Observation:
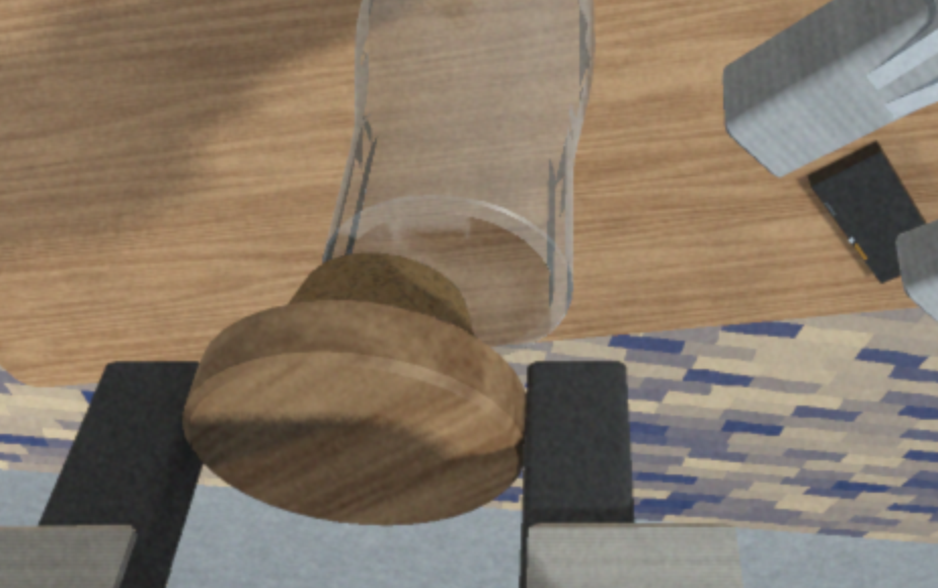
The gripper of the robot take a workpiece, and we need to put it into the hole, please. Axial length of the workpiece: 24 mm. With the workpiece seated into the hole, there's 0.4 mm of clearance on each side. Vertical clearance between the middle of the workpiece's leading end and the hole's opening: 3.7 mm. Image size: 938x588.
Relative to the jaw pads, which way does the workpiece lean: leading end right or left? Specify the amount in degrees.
0°

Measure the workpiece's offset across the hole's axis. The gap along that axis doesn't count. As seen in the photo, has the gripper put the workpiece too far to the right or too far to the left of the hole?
It has put it too far to the left.

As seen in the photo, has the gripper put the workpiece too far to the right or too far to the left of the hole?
It has put it too far to the left.

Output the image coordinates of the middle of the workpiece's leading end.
[385, 308]

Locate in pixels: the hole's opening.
[449, 289]

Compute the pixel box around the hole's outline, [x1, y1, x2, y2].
[341, 213, 553, 351]

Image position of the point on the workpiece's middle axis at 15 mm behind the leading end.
[369, 396]

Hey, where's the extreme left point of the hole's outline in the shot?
[341, 272]

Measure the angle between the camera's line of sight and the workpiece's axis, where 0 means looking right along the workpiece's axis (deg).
52

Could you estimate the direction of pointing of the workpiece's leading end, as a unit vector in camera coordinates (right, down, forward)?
[-0.01, -0.78, 0.62]

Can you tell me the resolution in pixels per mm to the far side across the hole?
4.4

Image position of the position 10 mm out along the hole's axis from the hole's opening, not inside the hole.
[442, 343]

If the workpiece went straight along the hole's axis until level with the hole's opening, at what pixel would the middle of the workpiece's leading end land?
[389, 289]
